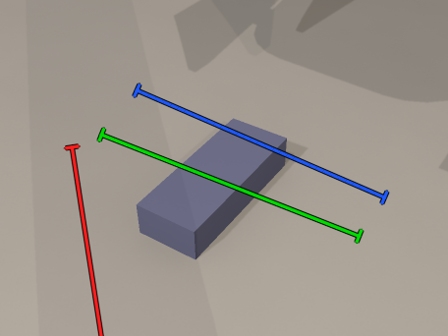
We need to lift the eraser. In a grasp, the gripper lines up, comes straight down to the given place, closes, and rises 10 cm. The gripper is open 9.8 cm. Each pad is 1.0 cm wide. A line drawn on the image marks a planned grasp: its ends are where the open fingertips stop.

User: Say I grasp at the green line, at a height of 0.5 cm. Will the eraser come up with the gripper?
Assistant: Yes
